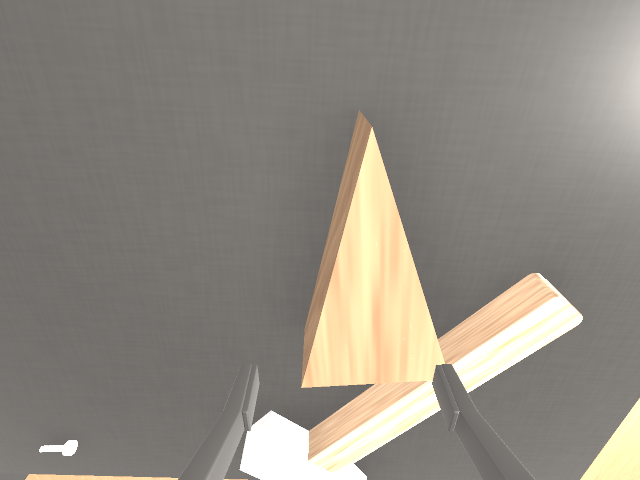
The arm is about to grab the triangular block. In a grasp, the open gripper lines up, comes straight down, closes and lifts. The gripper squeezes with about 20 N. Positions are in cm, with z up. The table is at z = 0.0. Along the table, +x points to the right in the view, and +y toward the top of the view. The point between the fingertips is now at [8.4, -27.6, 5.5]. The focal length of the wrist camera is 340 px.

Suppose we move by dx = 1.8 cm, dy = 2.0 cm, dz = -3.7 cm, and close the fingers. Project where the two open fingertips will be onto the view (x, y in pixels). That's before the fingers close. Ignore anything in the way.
[307, 277] and [455, 277]

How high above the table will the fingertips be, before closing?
1.8 cm

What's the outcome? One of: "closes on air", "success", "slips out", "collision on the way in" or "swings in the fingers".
success
